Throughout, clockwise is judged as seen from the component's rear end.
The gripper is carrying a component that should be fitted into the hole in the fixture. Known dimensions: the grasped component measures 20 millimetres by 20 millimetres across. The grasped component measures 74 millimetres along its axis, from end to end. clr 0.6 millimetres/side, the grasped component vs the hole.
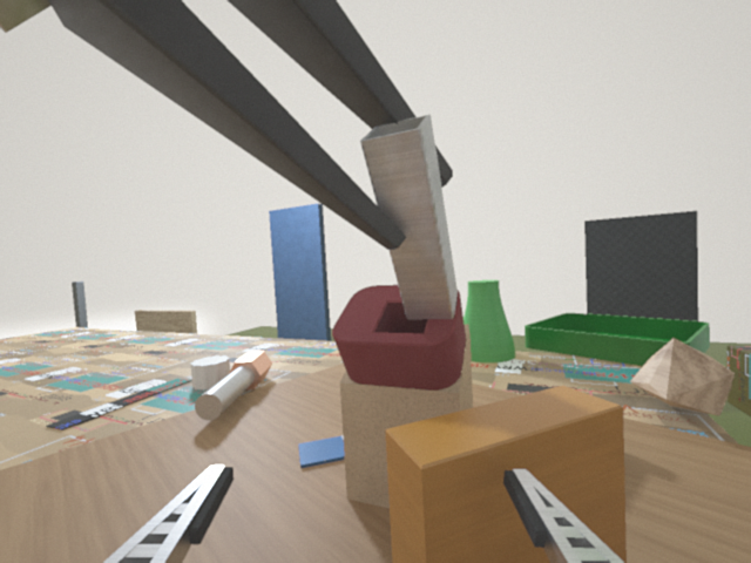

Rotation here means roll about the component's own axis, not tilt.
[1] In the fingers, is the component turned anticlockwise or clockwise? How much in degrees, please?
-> Anticlockwise, 29 degrees
